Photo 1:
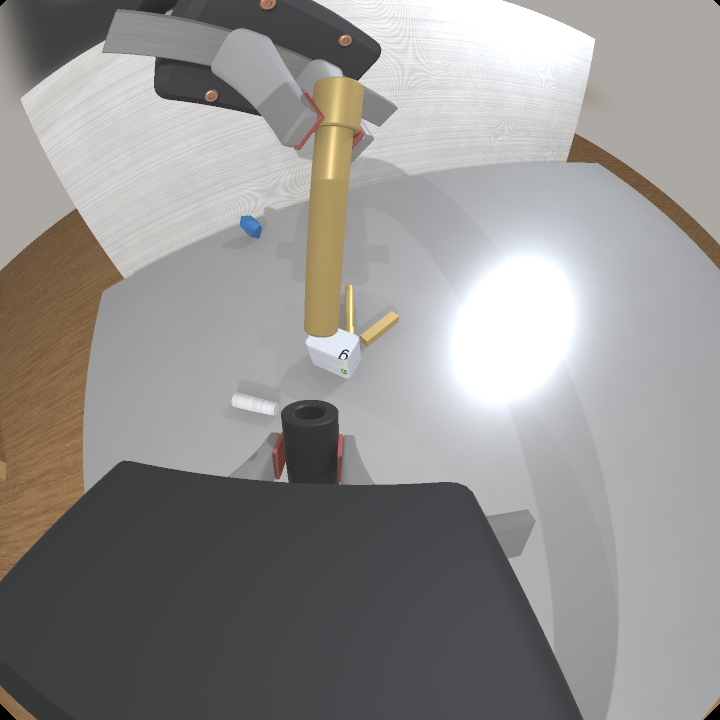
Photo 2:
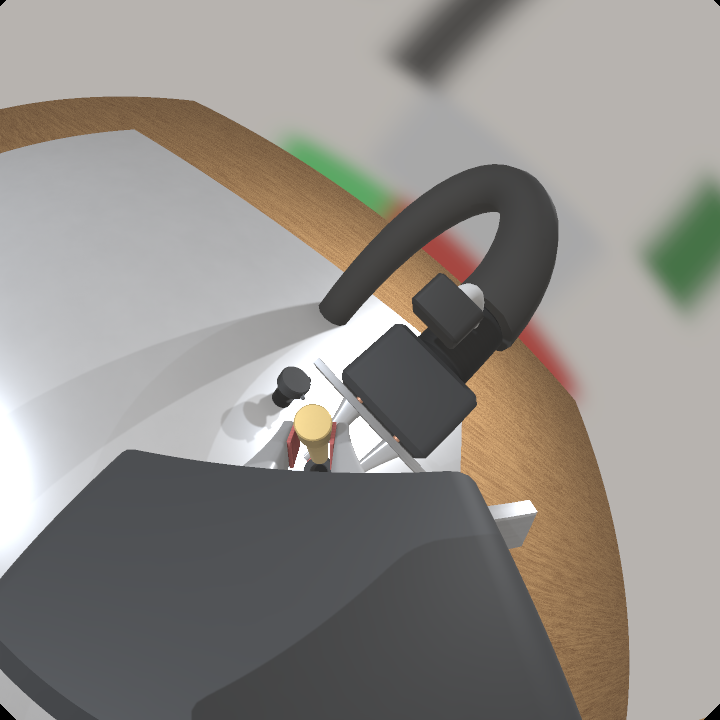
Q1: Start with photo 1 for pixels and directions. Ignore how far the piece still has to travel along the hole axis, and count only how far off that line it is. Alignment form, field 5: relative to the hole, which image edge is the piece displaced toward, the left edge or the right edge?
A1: Right edge
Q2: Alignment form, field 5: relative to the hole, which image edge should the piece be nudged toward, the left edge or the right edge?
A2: Left edge
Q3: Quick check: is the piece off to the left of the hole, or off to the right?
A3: It's off to the right.
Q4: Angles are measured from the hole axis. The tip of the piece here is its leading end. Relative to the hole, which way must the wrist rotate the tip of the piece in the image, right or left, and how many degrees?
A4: Right, 2 degrees
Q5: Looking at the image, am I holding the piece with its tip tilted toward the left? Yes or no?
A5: Yes
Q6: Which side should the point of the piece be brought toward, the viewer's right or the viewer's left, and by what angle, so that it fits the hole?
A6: The viewer's right, 2°
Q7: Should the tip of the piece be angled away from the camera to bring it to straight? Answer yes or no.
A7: no
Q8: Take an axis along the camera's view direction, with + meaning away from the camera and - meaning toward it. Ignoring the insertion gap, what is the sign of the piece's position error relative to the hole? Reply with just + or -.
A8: -
